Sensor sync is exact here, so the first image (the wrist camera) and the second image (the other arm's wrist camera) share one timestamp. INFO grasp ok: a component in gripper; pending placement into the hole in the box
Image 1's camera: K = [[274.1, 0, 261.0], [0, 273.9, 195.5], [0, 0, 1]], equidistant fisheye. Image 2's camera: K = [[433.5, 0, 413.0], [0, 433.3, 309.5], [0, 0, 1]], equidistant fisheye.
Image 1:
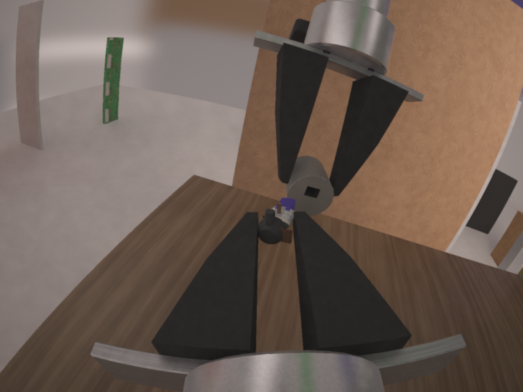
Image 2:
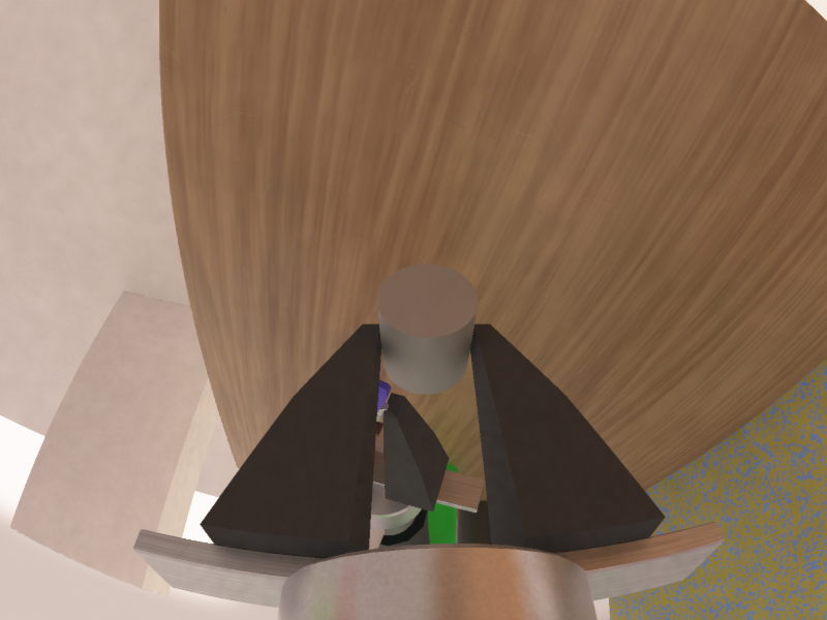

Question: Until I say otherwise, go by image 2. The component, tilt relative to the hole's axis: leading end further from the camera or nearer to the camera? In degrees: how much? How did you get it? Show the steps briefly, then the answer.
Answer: Leading end at [383, 384]
10 mm back along its center line: [376, 395]
If it were straight, that would be at [384, 396]
The difference has a component of 0.9 px further from the camera
At about 1.99 px/mm, that's 0.9 / 1.99 = 0.5 mm
Its back end leans asin(0.5 / 10) = 3° that way, so its leading end points nearer to the camera
So: 3° nearer
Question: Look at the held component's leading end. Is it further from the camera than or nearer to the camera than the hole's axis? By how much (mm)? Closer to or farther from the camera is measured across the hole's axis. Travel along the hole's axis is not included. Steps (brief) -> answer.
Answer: Image 2: leading end at [383, 384], hole at [424, 366]
Image 1: leading end at [290, 200], hole at [312, 192]
Let g be the gap along the axis, d the offset away from image 2's camera, and s the offset to the right in image 2
s ≈ -16.6 mm
In image 2 it looks 8.3 mm out along the axis: 0.56 g - 0.82 d - 0.07 s = 8.3
In image 1 it looks 1.2 mm out along the axis: 0.53 g + 0.68 d + 0.52 s = 1.2
Solving: g = 15.8 mm, d = 2.1 mm
So: 2.1 mm further
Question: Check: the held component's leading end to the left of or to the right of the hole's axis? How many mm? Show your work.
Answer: Leading end at [383, 384], hole at [424, 366]
Gap along the axis ≈ 15.8 mm
Pushed straight in, it lands at [380, 363]
Its miss has a component of 43.6 px to the left
Scale that way ≈ 2.63 px/mm
Offset = 43.6 / 2.63 = 16.6 mm
So: 16.6 mm left
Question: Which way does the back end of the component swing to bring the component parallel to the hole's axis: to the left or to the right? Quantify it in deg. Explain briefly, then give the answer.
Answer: Leading end at [383, 384]
10 mm back along its center line: [376, 395]
If it were straight, that would be at [384, 396]
The difference has a component of 8.2 px to the left
At about 2.32 px/mm, that's 8.2 / 2.32 = 3.5 mm
Its back end leans asin(3.5 / 10) = 20° that way, so its leading end points to the right
So: 20° right
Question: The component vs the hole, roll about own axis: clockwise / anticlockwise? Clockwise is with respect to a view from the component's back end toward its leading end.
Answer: anticlockwise
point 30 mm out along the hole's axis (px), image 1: [319, 217]
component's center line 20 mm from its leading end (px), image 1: [280, 216]
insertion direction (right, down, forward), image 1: [0.01, -0.52, 0.86]
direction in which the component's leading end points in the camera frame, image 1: [0.36, -0.42, 0.83]
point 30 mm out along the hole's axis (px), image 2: [422, 404]
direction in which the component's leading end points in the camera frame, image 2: [0.36, -0.60, -0.72]
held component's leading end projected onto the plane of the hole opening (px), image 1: [288, 188]
